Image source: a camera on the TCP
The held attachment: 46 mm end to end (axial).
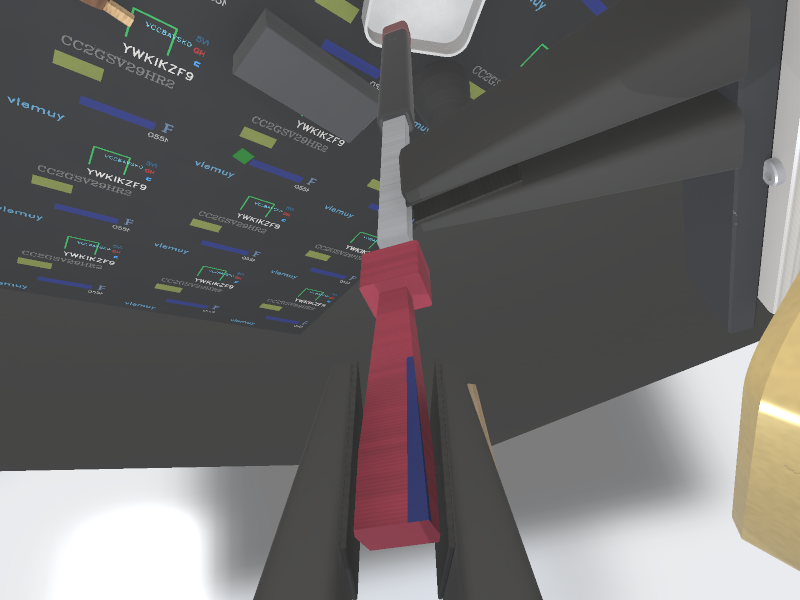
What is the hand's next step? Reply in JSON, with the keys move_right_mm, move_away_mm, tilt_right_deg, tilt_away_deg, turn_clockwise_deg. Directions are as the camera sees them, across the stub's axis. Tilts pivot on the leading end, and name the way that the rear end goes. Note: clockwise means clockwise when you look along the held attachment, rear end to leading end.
{"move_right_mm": -0.2, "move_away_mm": 0.0, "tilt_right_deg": 0, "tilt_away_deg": 0, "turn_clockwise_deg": 0}
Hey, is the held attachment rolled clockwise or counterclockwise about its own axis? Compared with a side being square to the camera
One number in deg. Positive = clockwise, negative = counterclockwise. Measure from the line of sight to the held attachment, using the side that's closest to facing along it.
-19
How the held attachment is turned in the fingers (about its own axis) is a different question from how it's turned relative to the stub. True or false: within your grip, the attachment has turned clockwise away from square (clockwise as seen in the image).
False
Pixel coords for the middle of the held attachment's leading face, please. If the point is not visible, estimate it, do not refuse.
(396, 262)
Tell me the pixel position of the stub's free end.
(395, 245)
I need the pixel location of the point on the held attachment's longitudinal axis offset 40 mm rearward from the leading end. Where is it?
(397, 484)
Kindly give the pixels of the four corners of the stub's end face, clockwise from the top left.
(376, 242), (407, 234), (413, 248), (383, 256)
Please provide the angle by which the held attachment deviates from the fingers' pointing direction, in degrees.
0°
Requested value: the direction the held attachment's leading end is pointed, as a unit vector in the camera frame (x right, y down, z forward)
[-0.01, -0.71, 0.70]
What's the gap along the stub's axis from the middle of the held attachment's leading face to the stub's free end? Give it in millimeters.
4.7 mm
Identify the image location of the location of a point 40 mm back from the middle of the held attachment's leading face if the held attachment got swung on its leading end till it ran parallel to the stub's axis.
(395, 484)
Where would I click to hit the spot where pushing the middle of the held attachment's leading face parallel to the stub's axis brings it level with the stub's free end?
(396, 245)
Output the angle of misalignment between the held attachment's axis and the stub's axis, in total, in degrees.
0°
